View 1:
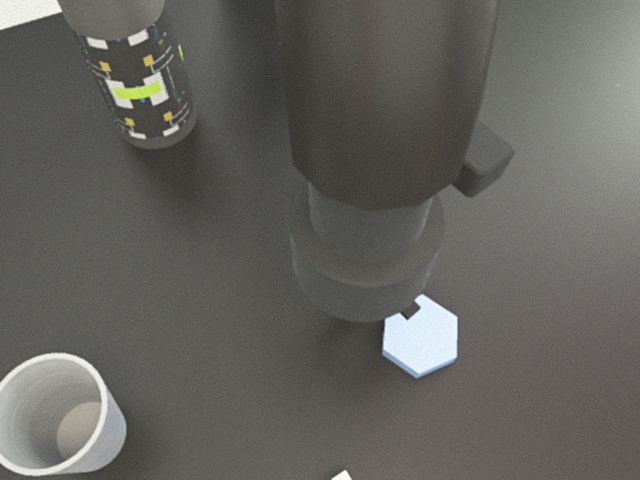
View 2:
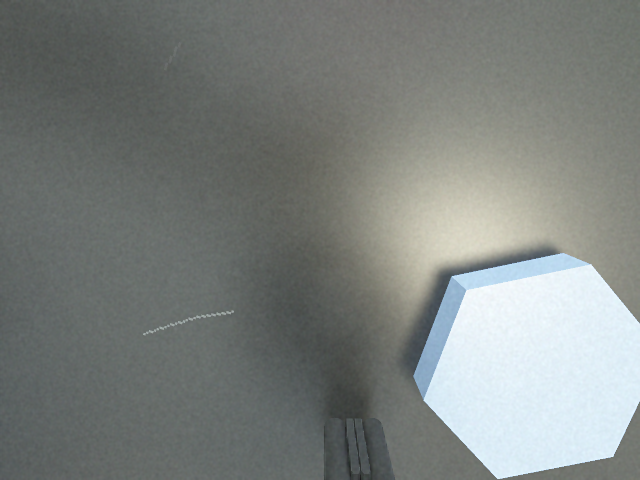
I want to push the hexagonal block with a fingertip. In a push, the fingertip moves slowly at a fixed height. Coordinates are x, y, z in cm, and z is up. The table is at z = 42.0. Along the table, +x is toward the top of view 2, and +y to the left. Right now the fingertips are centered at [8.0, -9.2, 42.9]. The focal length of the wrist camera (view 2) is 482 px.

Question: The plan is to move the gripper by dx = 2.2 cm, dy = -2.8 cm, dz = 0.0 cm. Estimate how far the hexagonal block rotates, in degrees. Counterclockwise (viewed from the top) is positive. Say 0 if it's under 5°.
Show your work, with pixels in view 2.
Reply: The push goes from [352, 447] to [466, 368].
In view 2, it goes mostly right.
The center of mass is at [530, 364]. Projected to the push's height, it's at [534, 368].
The push's line passes above the center of mass.
Pushing right, above the center of mass, turns it clockwise.
Answer: -20

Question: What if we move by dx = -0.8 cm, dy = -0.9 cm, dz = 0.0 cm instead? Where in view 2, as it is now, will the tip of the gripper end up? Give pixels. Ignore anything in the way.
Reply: [385, 473]
